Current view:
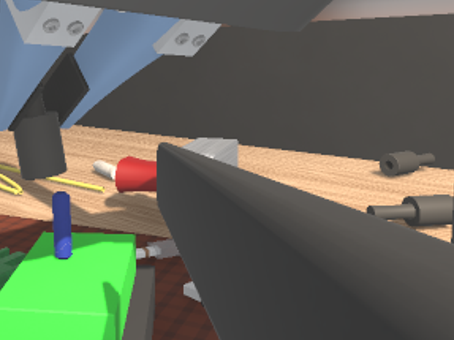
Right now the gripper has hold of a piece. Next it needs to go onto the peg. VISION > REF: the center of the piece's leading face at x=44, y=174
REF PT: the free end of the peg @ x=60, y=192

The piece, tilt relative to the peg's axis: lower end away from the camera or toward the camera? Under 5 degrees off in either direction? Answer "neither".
neither
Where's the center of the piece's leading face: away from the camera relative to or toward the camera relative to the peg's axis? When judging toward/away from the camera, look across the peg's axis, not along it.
away
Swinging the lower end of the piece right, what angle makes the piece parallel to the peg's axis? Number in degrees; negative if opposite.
-7
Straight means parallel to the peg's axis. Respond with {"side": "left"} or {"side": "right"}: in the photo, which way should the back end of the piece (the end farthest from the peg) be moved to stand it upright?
{"side": "right"}
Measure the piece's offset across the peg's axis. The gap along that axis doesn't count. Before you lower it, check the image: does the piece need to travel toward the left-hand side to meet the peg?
No
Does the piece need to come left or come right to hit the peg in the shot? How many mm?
Right, 6 mm
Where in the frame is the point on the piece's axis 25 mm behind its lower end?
x=33, y=109
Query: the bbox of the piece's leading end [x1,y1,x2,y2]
[21, 168, 67, 180]
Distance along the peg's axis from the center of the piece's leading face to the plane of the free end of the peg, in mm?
5 mm
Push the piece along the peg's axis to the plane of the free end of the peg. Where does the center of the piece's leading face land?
x=45, y=187
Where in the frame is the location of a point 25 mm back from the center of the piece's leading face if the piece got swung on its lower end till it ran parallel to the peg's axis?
x=41, y=109
